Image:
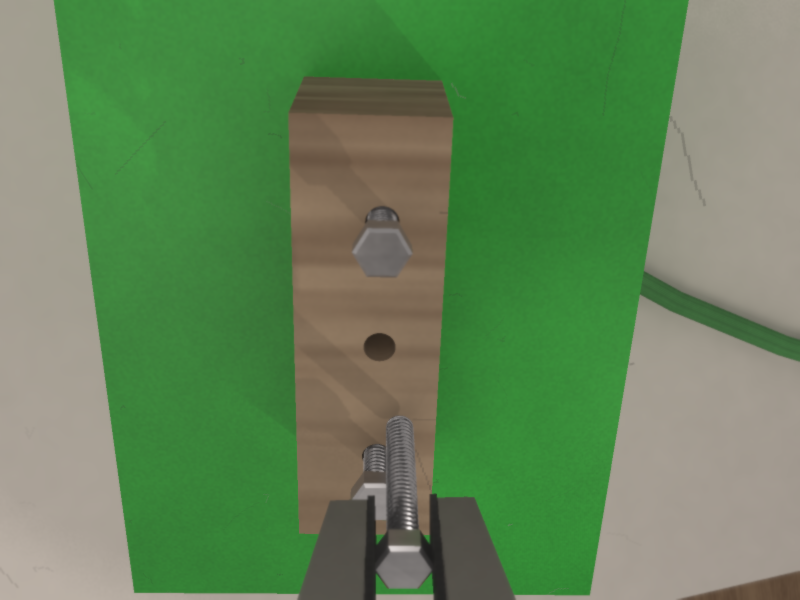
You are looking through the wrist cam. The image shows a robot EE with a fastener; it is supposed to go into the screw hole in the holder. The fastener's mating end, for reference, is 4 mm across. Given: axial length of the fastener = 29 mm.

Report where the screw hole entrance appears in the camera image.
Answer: [379, 347]
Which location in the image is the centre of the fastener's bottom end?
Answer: [399, 426]
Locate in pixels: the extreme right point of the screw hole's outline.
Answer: [395, 347]
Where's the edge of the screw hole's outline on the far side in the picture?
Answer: [379, 361]
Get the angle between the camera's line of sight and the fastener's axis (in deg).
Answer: 33.8
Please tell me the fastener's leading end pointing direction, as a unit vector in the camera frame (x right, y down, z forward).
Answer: [-0.03, -0.43, 0.90]
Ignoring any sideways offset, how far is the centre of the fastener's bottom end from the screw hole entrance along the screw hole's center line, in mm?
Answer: 1.9 mm
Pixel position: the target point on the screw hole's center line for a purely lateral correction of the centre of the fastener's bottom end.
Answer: [379, 353]
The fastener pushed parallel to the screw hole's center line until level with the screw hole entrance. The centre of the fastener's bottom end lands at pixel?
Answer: [399, 418]
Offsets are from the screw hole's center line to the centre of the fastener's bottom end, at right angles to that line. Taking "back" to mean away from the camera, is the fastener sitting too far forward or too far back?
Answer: too far back
